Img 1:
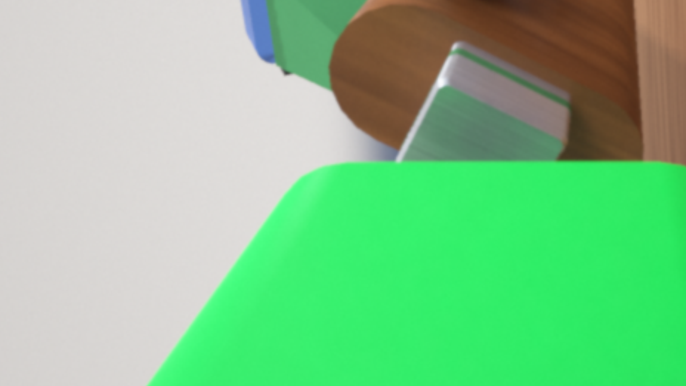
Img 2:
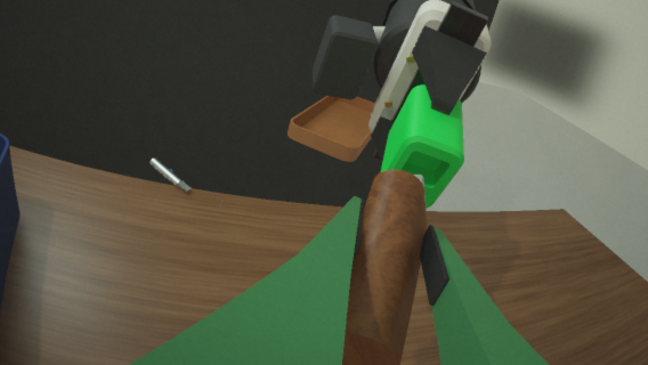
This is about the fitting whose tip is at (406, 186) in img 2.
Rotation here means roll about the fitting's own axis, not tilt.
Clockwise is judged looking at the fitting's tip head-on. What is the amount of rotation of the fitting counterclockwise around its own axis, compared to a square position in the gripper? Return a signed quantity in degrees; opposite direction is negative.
-28
